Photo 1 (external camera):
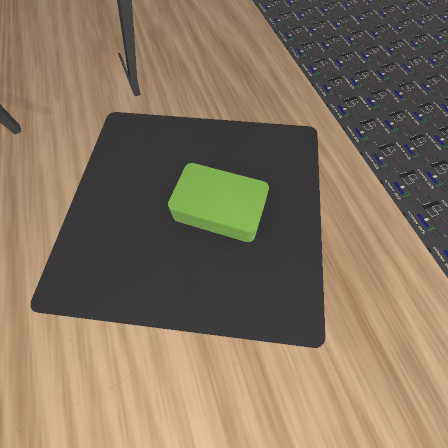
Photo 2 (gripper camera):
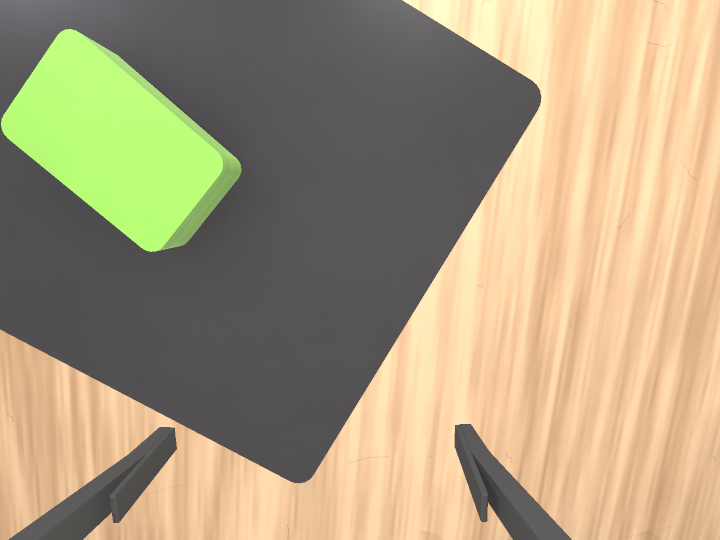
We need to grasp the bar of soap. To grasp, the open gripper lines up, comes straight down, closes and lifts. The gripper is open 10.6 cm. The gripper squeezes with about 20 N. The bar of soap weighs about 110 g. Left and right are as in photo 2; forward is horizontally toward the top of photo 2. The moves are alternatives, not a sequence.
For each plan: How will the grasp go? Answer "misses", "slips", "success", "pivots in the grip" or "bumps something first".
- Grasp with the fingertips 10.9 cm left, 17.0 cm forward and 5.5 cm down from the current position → misses
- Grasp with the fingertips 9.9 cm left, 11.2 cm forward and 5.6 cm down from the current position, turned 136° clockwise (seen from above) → success
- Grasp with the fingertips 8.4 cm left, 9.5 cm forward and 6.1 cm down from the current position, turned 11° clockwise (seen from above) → slips
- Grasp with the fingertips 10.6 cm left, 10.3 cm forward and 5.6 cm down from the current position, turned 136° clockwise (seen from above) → success
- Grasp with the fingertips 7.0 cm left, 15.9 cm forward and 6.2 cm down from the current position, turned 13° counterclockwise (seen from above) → bumps something first
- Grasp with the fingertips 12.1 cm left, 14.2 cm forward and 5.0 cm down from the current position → slips
